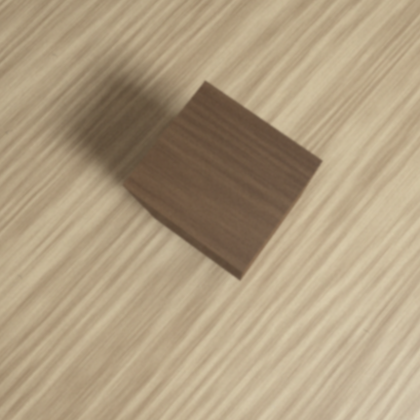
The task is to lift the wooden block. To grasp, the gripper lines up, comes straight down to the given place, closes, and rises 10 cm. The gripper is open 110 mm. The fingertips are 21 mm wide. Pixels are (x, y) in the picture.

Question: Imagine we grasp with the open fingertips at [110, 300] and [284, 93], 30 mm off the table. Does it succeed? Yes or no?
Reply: Yes
